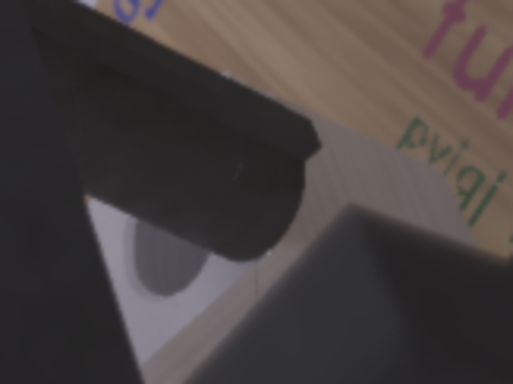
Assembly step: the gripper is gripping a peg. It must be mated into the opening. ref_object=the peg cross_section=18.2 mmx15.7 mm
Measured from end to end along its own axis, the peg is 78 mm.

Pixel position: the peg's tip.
(253, 192)
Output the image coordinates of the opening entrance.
(169, 225)
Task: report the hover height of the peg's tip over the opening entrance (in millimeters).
2.1 mm
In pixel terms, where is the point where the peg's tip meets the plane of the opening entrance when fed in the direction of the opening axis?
(267, 198)
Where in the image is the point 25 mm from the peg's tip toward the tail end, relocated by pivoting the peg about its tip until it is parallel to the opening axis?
(68, 114)
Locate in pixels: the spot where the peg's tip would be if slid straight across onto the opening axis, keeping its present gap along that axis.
(156, 220)
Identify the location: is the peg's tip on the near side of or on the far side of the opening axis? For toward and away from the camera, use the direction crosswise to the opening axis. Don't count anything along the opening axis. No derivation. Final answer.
near side
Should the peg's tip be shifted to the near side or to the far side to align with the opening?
far side
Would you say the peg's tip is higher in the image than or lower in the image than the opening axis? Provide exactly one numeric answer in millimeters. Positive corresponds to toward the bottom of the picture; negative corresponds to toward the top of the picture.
-7.1
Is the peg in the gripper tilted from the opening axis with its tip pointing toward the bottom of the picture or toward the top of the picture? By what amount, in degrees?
down, 2.4°
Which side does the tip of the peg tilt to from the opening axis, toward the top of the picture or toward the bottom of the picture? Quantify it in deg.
down, 2.4°
